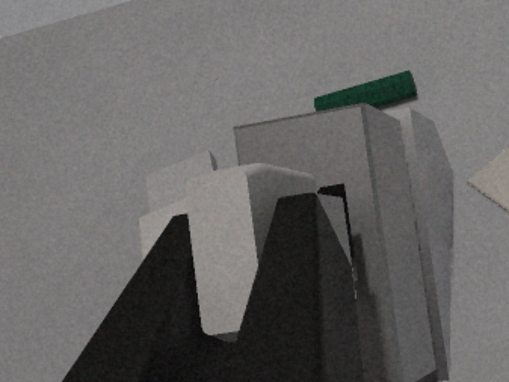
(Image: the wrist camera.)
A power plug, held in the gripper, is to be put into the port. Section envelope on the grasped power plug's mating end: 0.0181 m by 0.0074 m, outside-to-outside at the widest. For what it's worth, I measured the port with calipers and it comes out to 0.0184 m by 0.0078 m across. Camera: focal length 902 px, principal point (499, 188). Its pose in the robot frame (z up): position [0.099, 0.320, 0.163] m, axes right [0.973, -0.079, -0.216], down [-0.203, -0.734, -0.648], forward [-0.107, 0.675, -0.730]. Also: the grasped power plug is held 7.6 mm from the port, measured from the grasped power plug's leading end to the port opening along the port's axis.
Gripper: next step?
Move the power plug 3 mm up in the image and 3 mm farther from the camera. Then slide it straight in.

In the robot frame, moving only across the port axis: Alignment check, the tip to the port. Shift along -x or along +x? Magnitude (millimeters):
2 mm -x

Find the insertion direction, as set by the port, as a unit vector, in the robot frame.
[0.03, 0.61, -0.79]

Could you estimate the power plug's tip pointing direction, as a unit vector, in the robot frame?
[0.03, 0.61, -0.79]

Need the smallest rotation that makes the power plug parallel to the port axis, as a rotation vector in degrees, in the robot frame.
[0, 0, 0]
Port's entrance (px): (331, 234)
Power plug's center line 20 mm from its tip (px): (286, 251)
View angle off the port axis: 19.6°
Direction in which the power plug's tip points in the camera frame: [0.16, 0.06, 0.99]
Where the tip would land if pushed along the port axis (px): (344, 250)
